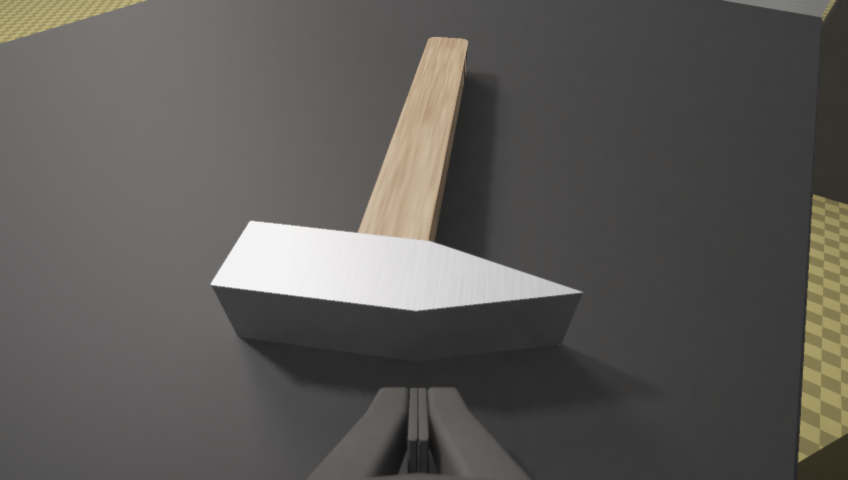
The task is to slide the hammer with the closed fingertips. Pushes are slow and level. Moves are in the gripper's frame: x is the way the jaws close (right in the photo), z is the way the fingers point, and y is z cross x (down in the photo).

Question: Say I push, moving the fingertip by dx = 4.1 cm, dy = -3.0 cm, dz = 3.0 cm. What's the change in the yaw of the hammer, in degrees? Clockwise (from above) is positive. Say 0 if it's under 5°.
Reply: -14
